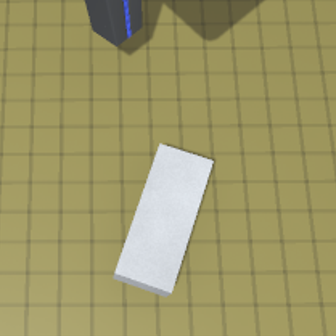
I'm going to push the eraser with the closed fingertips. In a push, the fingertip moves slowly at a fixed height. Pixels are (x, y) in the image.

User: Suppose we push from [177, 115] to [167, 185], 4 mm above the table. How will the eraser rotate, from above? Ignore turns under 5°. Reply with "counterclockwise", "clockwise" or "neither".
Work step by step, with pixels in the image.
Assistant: In the image, it goes mostly down.
The center of mass is at [162, 219].
The push's line passes through the center of mass.
Pushing down, through the center of mass, slides it with almost no turn.
Answer: neither
